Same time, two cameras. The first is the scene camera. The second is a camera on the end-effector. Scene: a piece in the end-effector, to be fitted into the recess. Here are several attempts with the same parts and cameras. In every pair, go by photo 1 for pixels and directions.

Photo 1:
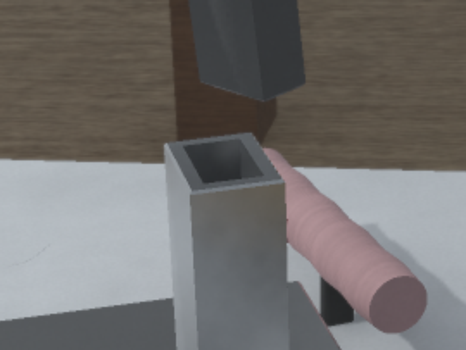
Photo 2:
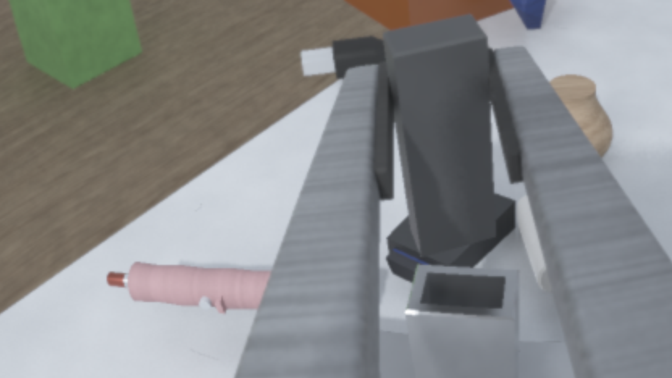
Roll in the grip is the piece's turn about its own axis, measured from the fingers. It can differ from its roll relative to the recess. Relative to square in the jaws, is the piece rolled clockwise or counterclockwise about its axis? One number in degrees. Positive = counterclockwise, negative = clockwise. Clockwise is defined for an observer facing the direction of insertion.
13

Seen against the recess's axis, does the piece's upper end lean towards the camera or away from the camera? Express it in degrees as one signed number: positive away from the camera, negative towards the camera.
-1

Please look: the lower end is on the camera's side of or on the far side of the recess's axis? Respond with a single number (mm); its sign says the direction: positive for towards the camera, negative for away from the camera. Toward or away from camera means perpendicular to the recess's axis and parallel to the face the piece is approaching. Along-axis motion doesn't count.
-3.1

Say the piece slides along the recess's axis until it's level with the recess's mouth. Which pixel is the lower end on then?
[254, 150]

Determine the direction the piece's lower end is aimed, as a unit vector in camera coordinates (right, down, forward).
[0.17, 0.84, 0.51]

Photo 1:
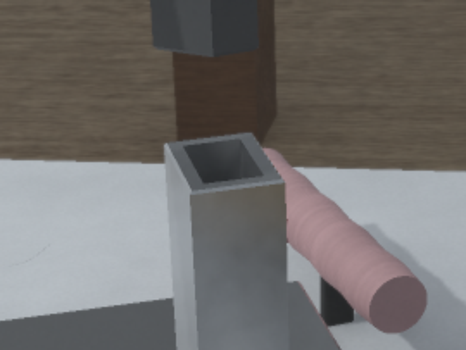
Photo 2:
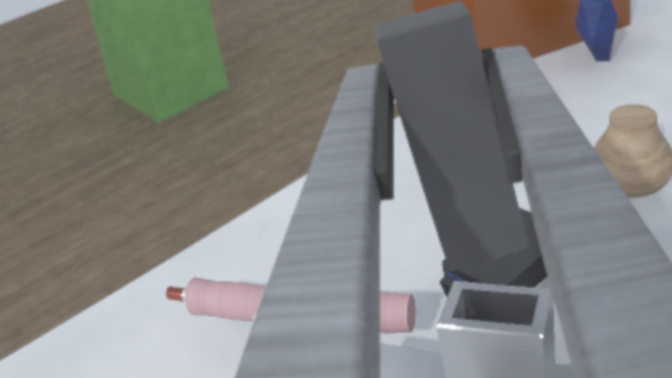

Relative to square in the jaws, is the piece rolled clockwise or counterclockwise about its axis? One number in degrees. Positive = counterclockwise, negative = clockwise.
5

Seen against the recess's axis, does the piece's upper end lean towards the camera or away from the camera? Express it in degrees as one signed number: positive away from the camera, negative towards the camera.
9

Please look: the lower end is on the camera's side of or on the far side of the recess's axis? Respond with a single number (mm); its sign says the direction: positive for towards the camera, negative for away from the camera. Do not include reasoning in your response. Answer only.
0.1

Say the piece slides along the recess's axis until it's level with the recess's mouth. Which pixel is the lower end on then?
[210, 161]

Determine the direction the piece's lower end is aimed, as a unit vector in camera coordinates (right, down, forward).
[0.08, 0.93, 0.36]

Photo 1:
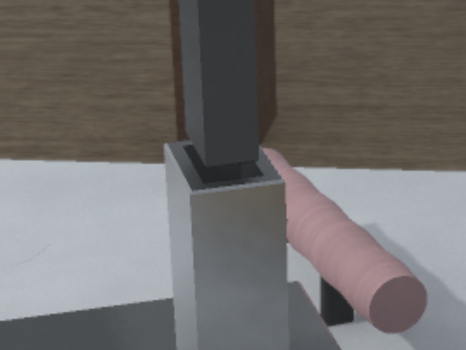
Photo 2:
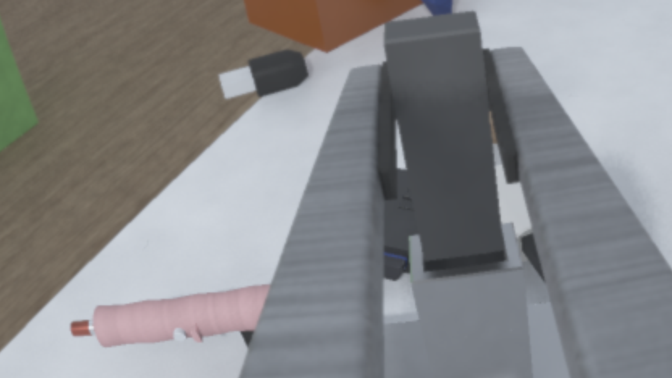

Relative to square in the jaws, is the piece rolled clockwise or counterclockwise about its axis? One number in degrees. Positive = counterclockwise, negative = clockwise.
0

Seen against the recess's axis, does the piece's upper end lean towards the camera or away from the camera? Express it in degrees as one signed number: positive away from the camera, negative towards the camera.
0

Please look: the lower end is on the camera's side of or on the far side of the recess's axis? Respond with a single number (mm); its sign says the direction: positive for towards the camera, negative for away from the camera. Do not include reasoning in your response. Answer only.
0.0

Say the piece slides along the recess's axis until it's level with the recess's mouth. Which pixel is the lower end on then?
[222, 160]

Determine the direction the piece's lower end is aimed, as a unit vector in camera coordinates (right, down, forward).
[0.08, 0.86, 0.50]

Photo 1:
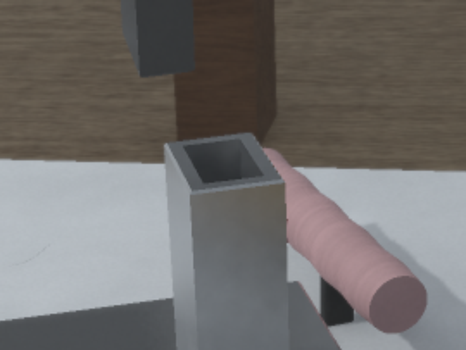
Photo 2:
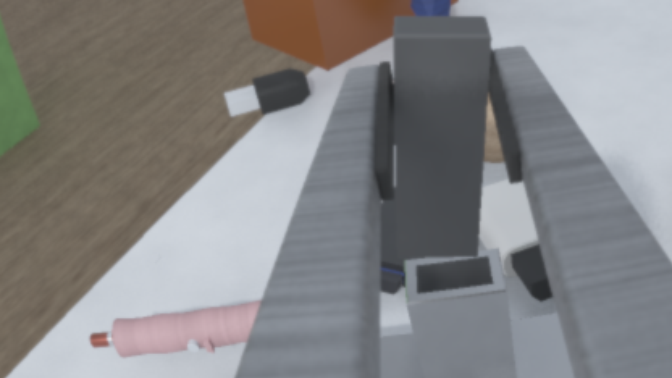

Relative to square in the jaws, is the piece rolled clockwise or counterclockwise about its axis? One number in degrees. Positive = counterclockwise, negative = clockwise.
0

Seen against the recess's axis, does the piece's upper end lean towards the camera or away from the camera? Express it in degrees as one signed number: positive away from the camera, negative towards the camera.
-8

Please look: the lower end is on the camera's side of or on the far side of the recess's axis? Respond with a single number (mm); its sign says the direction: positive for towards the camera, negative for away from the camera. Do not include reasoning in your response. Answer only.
-0.5

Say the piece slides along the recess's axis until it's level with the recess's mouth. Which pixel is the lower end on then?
[164, 162]

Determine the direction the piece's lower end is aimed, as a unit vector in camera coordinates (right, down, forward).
[0.07, 0.78, 0.62]
